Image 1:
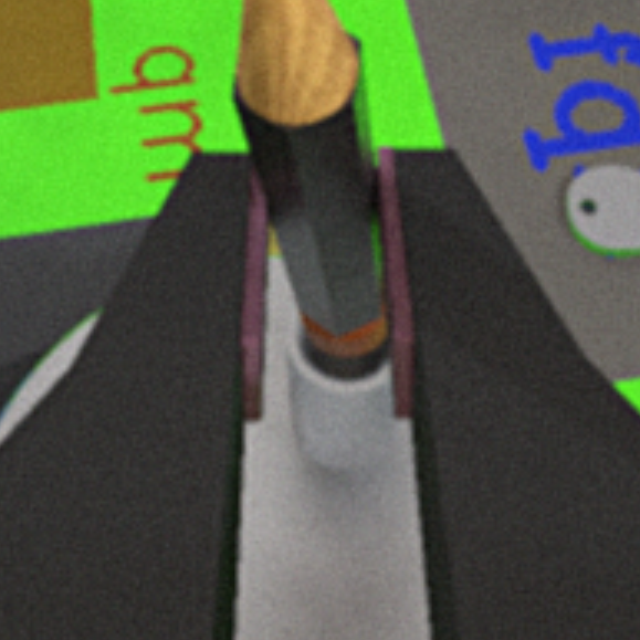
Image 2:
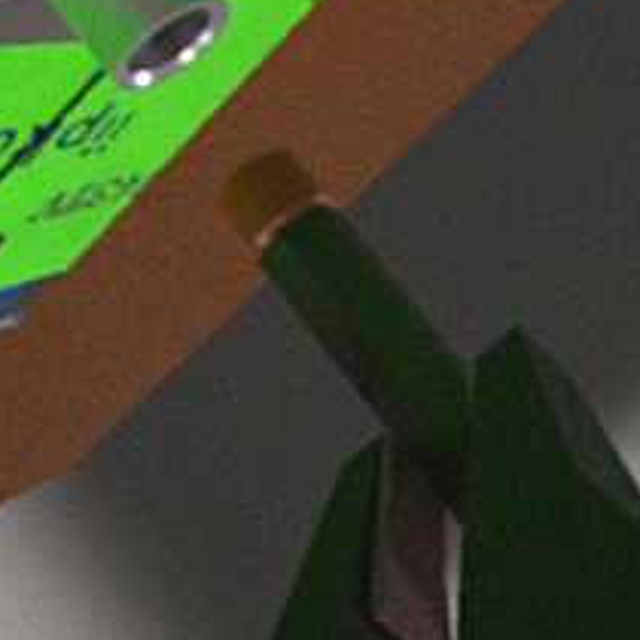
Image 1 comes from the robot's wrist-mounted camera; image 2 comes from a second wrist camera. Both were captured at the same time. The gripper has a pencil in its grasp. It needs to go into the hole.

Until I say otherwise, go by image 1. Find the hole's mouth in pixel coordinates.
x=347, y=333
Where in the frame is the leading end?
x=347, y=312
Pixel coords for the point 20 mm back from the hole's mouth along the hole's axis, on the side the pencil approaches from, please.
x=349, y=259
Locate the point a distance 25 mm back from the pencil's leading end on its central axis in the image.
x=332, y=240
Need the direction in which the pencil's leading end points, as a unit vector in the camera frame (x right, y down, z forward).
[0.08, 0.50, 0.86]
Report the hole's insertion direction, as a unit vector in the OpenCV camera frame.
[0.00, 0.64, 0.77]
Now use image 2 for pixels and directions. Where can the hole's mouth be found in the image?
x=173, y=46
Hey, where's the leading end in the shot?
x=252, y=178
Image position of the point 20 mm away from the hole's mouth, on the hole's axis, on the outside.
x=275, y=177
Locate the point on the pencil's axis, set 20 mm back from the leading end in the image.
x=360, y=313
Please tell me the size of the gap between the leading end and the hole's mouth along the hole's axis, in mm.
20.2
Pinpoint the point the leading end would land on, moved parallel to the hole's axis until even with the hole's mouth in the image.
x=145, y=39
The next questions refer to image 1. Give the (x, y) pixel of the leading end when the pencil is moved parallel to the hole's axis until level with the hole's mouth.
x=345, y=384
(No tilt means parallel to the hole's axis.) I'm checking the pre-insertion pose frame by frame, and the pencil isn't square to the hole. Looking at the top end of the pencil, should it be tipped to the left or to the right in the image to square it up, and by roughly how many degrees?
To the right, about 4°
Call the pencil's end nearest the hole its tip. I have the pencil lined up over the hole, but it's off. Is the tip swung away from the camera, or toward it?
Away from the camera.
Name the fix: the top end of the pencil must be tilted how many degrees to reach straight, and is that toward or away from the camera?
10 degrees away from the camera
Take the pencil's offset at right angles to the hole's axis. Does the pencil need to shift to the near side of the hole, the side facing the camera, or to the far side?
far
